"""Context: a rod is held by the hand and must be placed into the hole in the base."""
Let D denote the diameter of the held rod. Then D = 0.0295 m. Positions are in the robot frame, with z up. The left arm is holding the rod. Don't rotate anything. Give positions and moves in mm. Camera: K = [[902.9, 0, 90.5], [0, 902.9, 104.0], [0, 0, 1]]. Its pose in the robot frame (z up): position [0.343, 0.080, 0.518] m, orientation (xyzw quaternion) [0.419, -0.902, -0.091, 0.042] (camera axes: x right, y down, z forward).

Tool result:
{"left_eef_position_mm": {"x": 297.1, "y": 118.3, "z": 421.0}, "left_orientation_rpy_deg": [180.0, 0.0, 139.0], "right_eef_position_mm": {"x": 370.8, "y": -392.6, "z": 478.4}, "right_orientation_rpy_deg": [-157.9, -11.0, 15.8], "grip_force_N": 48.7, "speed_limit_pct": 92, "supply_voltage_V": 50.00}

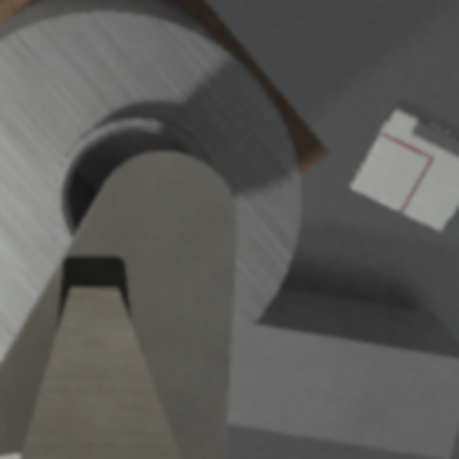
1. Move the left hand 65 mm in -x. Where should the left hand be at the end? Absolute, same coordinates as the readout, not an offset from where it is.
{"x": 232.1, "y": 118.3, "z": 421.0}
